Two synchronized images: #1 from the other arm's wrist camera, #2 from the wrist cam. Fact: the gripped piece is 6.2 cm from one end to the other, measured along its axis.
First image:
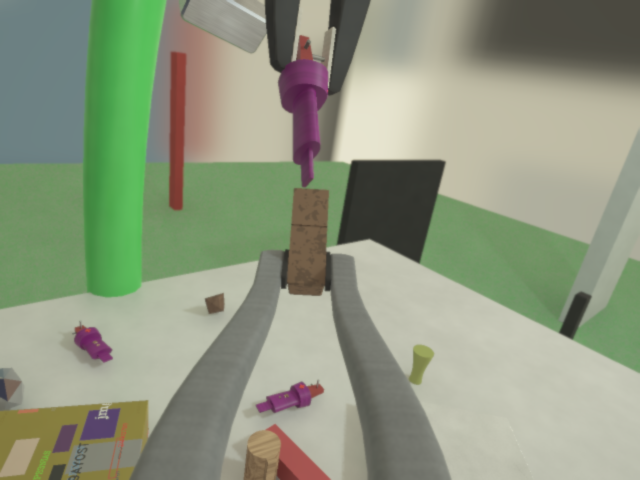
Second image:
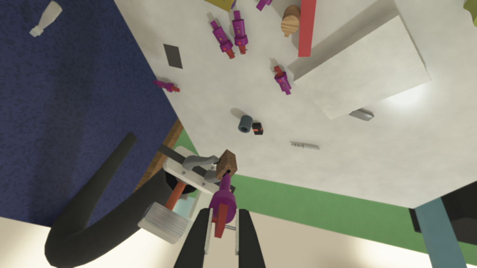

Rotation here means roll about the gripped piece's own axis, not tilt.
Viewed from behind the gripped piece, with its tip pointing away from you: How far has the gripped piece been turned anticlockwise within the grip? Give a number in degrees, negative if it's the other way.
-15

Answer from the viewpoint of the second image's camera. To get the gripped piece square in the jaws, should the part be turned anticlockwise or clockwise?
Anticlockwise

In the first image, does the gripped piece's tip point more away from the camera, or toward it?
Toward
